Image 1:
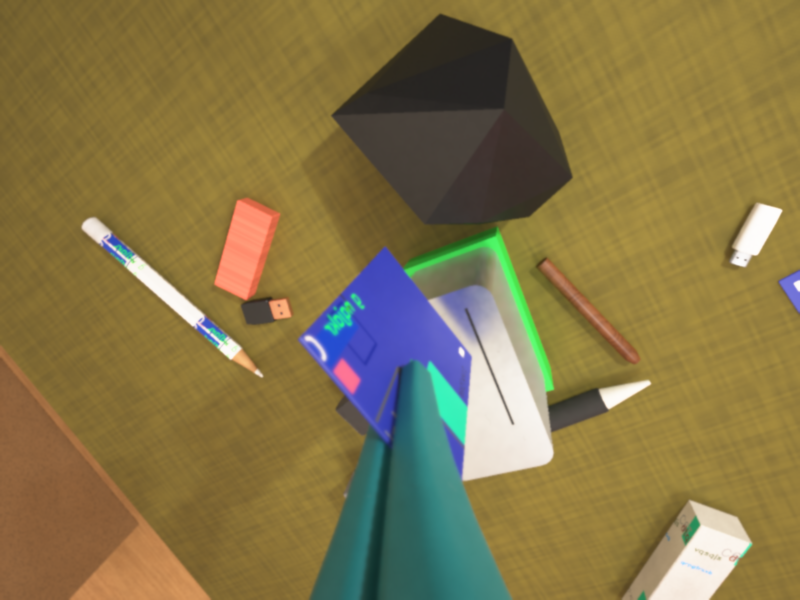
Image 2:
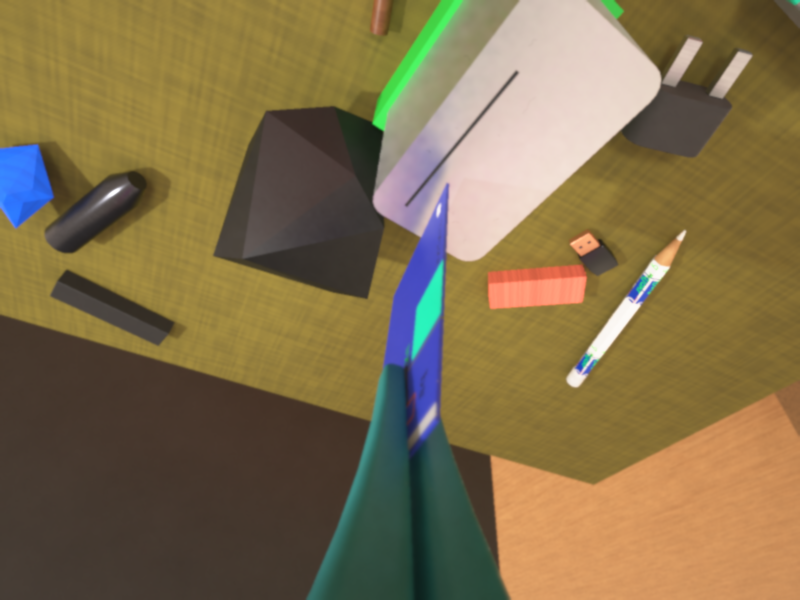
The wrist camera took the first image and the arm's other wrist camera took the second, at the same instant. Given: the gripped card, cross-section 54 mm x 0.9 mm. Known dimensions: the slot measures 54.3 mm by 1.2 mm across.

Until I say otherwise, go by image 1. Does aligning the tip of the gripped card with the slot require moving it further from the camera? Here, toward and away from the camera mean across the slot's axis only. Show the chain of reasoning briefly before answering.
Image 1: leading end at (428, 303), slot at (490, 368)
Image 2: leading end at (418, 245), slot at (455, 146)
Let g be the gap along the axis, d the offset away from image 1's camera, and s the offset to the right in image 1
s ≈ -29.0 mm
In image 1 it looks -21.9 mm out along the axis: 0.47 g + 0.87 d + 0.14 s = -21.9
In image 2 it looks 32.3 mm out along the axis: 0.47 g - 0.23 d - 0.85 s = 32.3
Solving: g = 4.9 mm, d = -23.2 mm
Answer: Yes
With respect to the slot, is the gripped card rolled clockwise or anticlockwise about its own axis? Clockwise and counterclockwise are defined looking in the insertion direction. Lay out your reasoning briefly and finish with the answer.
Across its leading end, its midline runs from (386, 250) to (469, 354)
Matched to the slot, that would run from (402, 241) to (453, 361)
So it's rolled about 15° anticlockwise
Answer: Anticlockwise
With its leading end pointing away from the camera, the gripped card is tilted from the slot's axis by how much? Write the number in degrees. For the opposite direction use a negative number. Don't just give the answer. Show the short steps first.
If it were straight, the gripped card would be seen about 22° from end-on
It's seen about 20° from end-on
Its rear end leans 22 - 20 = 2° nearer to the camera, so its leading end points further from the camera
Answer: 2
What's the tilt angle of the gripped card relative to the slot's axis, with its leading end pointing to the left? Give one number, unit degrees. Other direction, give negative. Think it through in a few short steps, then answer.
Leading end at (428, 303)
50 mm back along its center line: (407, 360)
If it were straight, that would be at (400, 363)
The difference has a component of 6.7 px to the right
At about 3.51 px/mm, that's 6.7 / 3.51 = 1.9 mm
Its rear end leans asin(1.9 / 50) = 2° that way, so its leading end points to the left
Answer: 2
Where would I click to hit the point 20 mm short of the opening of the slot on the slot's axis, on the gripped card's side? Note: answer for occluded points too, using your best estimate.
(487, 394)
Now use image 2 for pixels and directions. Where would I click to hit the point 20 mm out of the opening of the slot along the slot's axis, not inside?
(457, 181)
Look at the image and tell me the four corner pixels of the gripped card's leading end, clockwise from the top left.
(445, 185), (447, 186), (397, 293), (395, 293)
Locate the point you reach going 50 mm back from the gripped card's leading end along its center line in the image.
(406, 355)
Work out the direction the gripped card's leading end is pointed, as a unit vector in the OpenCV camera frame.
[0.09, -0.70, 0.71]
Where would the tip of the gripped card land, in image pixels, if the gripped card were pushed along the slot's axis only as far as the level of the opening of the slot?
(419, 236)
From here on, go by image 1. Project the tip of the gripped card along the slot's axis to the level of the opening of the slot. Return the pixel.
(430, 298)
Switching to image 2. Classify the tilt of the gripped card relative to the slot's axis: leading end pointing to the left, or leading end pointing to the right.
Right
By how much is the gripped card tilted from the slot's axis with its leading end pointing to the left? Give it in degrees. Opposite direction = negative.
-2
